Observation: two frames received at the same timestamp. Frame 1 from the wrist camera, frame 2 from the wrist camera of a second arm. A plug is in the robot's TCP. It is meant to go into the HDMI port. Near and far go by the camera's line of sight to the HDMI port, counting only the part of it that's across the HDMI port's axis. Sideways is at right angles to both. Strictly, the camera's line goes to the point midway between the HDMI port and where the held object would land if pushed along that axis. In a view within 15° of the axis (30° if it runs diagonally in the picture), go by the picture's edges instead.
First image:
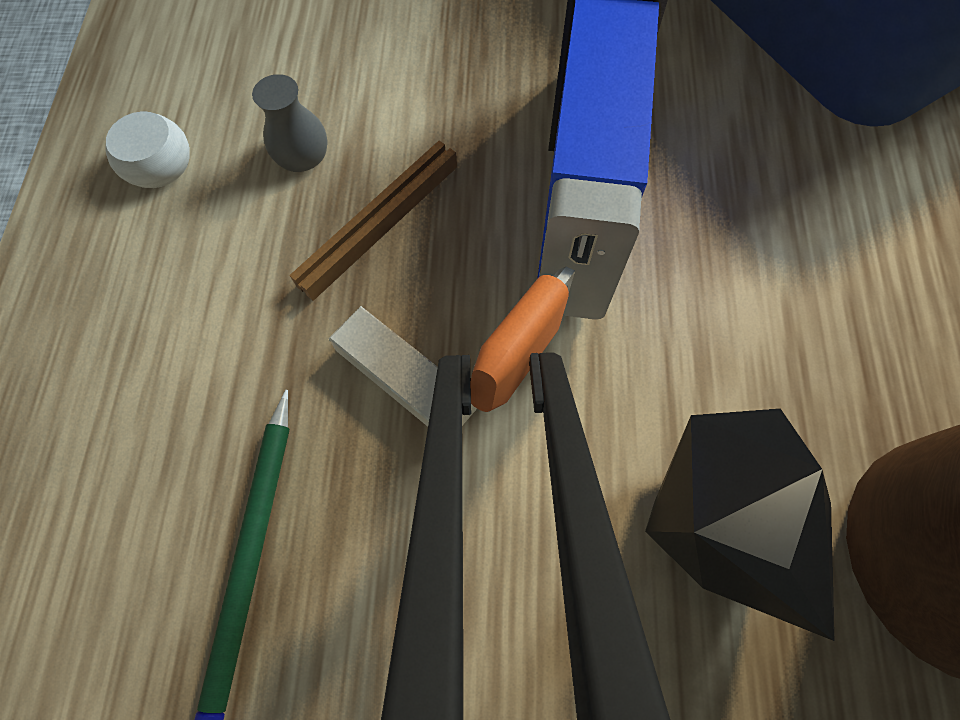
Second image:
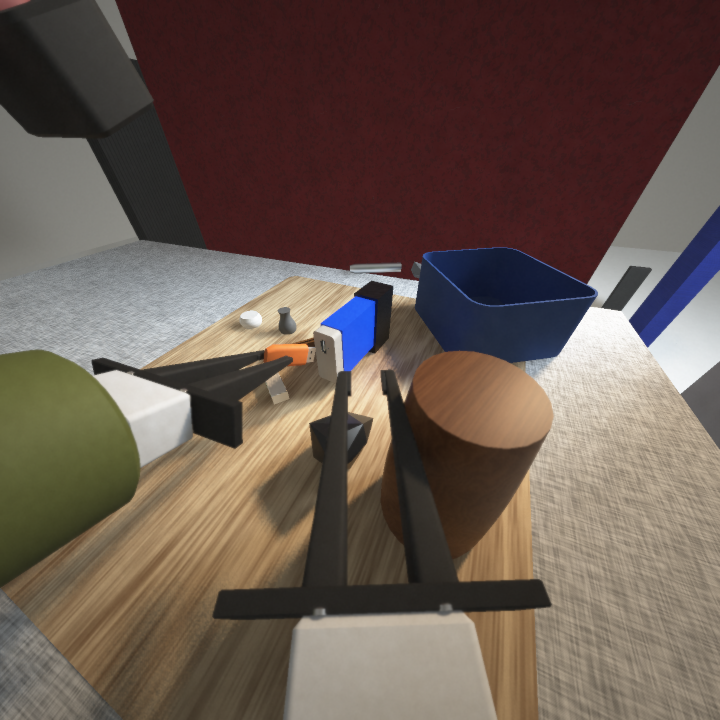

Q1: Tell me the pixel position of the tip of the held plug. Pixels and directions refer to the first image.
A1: [562, 286]
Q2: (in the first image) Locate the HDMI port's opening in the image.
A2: [581, 249]
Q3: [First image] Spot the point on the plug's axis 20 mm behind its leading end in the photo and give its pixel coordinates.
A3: [530, 328]
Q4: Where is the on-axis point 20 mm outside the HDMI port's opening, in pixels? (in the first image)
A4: [574, 314]
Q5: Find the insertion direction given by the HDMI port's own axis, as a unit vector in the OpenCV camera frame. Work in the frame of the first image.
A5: [0.15, -0.92, 0.35]
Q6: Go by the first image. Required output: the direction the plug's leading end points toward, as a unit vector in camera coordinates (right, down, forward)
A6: [0.49, -0.60, 0.63]
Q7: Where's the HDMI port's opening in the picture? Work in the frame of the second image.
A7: [323, 346]
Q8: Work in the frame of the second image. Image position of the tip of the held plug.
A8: [313, 354]
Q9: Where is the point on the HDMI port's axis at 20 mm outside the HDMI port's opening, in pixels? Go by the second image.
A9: [309, 358]
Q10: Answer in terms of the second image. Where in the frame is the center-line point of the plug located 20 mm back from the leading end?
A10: [293, 355]
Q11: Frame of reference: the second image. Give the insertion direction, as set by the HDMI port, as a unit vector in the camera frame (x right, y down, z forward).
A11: [0.50, -0.58, 0.64]
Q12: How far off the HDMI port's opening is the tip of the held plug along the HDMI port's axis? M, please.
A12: 0.0103 m
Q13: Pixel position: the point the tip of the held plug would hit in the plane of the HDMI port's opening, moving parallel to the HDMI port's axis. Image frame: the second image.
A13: [320, 348]
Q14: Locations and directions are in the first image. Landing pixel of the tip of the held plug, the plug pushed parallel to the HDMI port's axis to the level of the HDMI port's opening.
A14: [566, 254]
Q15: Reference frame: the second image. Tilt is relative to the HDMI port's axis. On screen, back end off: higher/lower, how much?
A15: Higher, 31°
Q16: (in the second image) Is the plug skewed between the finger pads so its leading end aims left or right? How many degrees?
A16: Right, 31°
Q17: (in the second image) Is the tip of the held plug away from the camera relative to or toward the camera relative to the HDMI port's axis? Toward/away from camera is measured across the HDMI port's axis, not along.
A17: Away
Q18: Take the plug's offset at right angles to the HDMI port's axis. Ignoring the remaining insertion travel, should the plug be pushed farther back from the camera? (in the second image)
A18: No.
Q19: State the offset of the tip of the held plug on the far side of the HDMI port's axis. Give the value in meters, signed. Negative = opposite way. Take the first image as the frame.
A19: 0.0032
